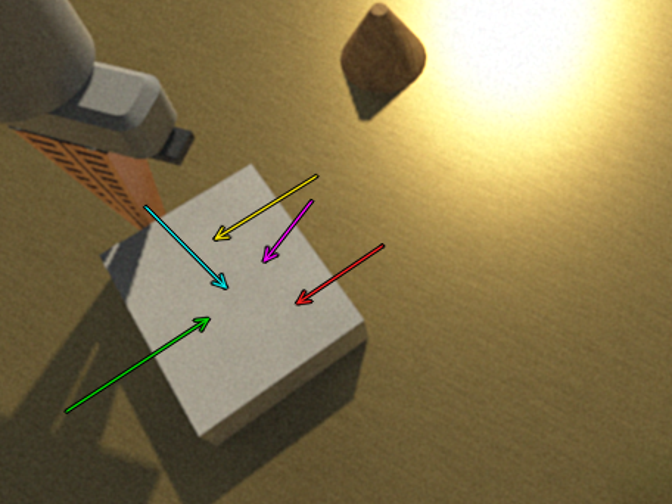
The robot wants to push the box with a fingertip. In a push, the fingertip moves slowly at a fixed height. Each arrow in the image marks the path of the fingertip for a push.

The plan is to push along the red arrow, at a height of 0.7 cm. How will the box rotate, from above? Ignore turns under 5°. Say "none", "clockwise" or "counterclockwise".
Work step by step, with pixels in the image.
The push goes from [382, 245] to [297, 303].
In the image, it goes mostly left.
The center of mass is at [234, 296]. Projected to the push's height, it's at [238, 301].
The push's line passes below the center of mass.
Pushing left, below the center of mass, turns it clockwise.
Answer: clockwise
